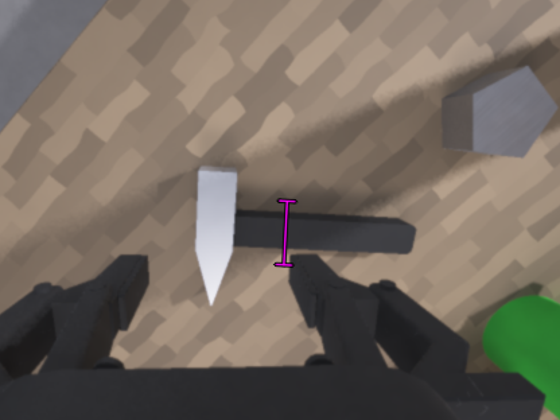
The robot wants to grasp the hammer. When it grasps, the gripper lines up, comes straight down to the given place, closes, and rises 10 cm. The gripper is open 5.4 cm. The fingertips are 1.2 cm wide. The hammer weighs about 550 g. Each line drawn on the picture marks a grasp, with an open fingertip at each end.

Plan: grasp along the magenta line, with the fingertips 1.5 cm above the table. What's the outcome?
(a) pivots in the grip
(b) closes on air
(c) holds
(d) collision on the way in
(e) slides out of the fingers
a
